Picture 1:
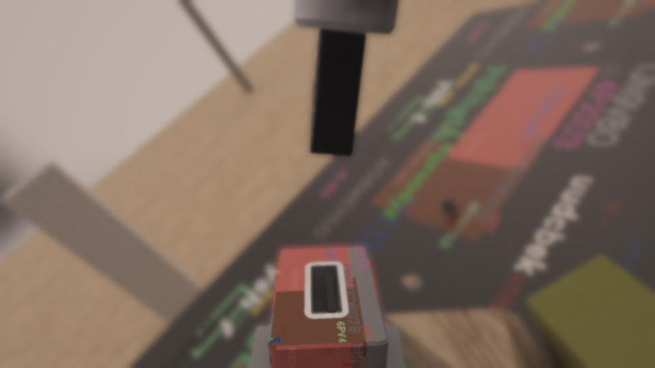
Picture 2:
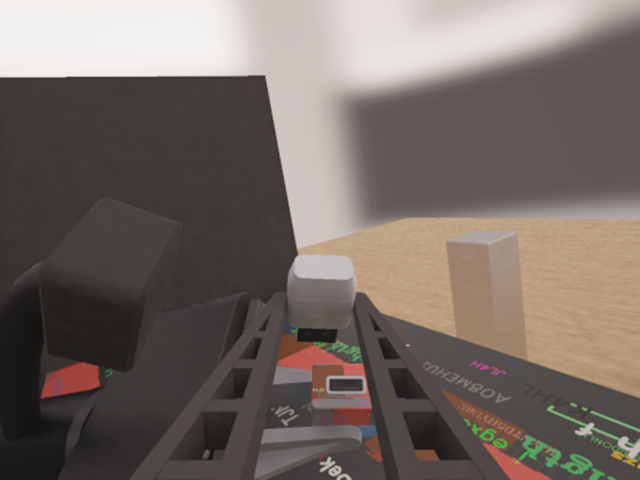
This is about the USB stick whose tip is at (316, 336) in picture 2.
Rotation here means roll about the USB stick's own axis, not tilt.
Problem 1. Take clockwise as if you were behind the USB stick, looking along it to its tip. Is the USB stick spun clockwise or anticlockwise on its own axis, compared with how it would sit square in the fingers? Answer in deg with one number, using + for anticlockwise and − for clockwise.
0
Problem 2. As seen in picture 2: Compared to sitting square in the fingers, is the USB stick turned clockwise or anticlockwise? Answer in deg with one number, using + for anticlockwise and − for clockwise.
0
